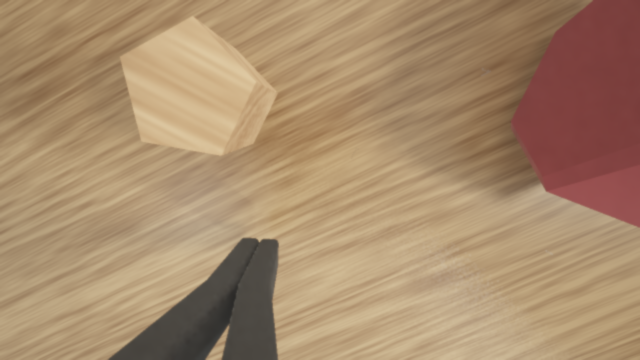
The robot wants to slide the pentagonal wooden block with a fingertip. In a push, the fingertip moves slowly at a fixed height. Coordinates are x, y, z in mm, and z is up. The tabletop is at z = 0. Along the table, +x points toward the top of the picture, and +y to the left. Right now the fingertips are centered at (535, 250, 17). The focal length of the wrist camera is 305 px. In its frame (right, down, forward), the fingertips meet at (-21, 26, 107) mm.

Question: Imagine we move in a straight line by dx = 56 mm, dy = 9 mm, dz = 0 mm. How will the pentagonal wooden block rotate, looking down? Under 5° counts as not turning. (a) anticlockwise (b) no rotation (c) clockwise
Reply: a

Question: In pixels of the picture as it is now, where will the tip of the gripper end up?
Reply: (222, 85)

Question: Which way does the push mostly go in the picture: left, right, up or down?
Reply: up

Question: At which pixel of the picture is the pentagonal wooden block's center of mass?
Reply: (212, 96)

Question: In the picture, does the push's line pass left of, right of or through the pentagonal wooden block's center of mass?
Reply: Right of it

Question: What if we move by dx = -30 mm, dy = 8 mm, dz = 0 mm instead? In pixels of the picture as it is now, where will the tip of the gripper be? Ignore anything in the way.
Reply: (242, 329)

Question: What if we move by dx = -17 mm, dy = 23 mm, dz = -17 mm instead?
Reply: (213, 273)

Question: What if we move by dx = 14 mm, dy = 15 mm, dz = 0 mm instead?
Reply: (212, 214)
